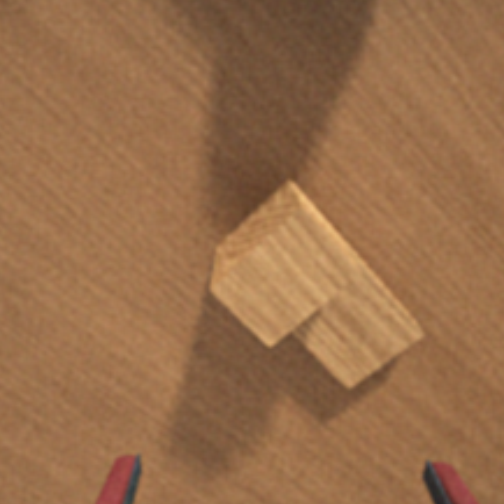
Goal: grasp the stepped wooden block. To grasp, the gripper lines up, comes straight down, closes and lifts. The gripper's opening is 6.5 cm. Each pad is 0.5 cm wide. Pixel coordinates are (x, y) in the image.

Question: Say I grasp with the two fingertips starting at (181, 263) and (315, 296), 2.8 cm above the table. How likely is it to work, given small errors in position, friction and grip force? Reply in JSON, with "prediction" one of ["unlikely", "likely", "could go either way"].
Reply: {"prediction": "could go either way"}
